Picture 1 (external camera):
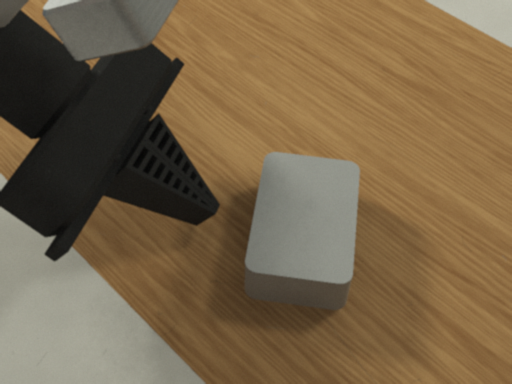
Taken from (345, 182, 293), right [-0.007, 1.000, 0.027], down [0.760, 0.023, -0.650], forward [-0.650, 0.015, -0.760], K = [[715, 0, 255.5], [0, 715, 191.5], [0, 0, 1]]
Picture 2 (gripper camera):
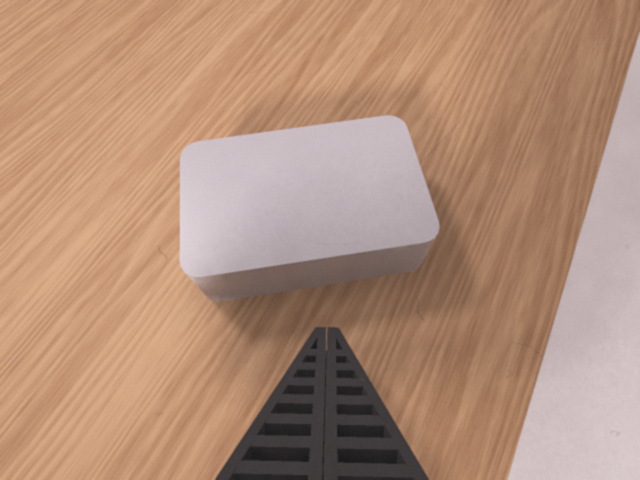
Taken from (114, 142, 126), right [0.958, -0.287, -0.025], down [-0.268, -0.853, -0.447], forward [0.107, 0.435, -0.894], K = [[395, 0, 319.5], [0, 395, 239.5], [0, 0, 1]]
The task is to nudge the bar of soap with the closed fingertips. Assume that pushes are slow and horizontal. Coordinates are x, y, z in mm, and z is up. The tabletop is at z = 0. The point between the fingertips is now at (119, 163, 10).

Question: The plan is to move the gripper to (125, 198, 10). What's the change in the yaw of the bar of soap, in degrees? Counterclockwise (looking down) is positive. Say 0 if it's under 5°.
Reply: 0

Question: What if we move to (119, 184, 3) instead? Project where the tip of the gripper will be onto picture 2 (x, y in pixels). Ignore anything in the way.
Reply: (308, 292)

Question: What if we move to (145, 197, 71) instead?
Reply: (402, 82)
